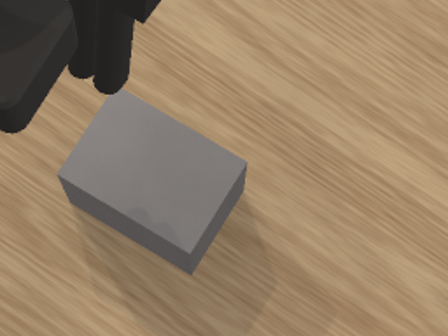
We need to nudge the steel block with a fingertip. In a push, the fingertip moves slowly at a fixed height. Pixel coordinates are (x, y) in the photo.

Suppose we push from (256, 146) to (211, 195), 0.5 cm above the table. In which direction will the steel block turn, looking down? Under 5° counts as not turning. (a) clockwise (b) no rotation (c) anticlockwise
a
